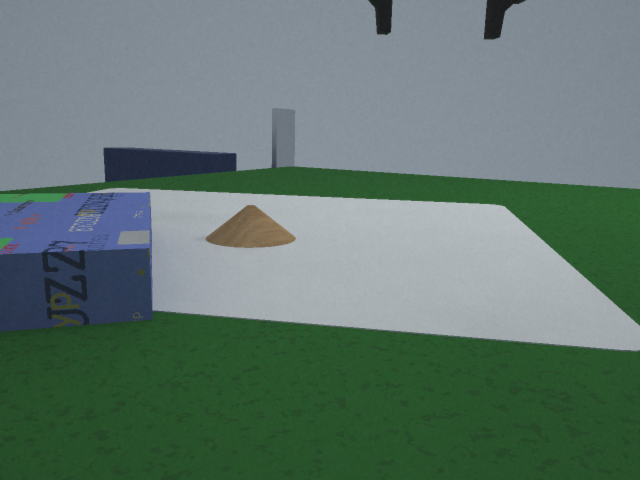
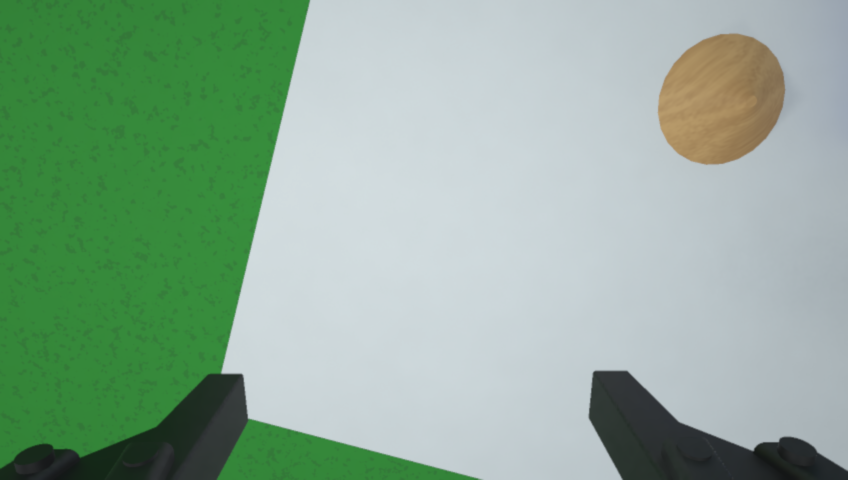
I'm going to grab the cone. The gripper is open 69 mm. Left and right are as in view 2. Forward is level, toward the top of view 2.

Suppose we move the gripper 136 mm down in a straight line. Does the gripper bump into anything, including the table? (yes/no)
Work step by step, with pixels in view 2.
Path of the gripper's tip: [418, 396] to [418, 230]
Height above the table: 128 mm to -8 mm
After 128 mm, a finger hits the table at [340, 223].
Answer: yes
